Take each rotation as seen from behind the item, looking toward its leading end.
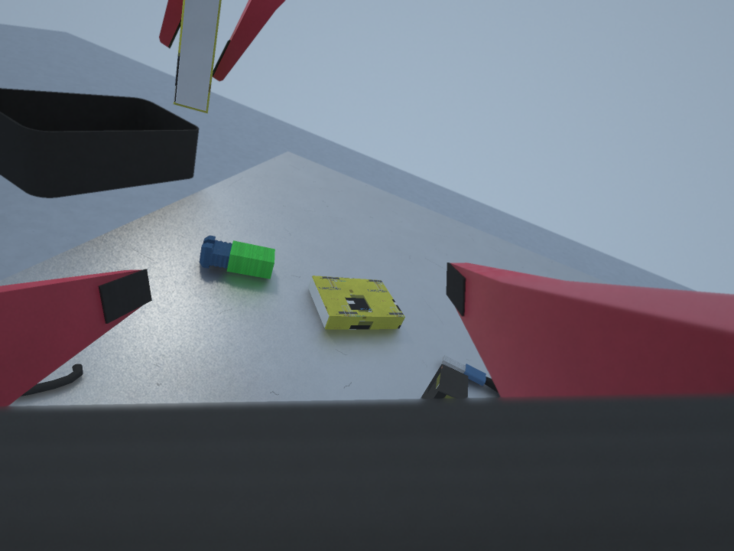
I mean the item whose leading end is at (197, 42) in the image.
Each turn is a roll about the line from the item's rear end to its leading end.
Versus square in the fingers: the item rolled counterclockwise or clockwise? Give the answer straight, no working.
clockwise
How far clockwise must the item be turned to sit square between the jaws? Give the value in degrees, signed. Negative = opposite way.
-18
